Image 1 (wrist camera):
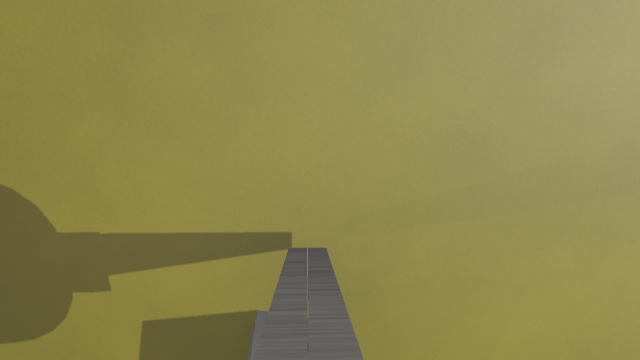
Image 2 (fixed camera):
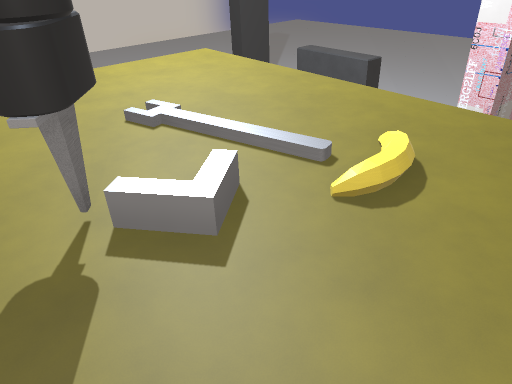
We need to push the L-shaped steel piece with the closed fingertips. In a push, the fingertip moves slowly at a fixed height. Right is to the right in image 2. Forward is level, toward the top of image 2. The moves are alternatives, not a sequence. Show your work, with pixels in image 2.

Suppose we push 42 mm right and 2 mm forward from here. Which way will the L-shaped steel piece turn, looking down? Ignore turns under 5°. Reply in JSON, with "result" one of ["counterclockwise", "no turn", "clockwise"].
Center of mass: [188, 195]
Path: [86, 209] to [137, 207]
The line of the push goes through the center of mass.
That leaves almost no lever to turn it.
Answer: {"result": "no turn"}

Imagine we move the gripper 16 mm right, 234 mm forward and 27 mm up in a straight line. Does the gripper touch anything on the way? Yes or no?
Path of the gripper's tip: [86, 209] to [159, 93]
Height above the table: 9 mm to 36 mm
Nothing is in the way.
Answer: No
